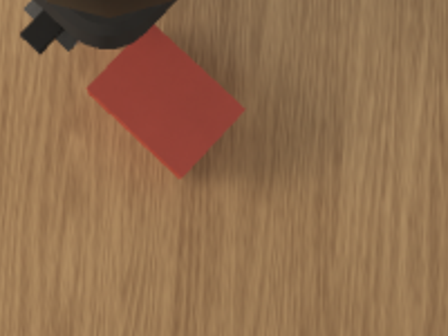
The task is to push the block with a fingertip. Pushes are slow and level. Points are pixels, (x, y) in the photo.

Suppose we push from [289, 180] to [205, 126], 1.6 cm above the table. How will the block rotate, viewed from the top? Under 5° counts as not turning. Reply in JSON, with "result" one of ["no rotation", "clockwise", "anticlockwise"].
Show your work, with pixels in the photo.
In the photo, it goes mostly left.
The center of mass is at [165, 101].
The push's line passes through the center of mass.
Pushing left, through the center of mass, slides it with almost no turn.
Answer: {"result": "no rotation"}
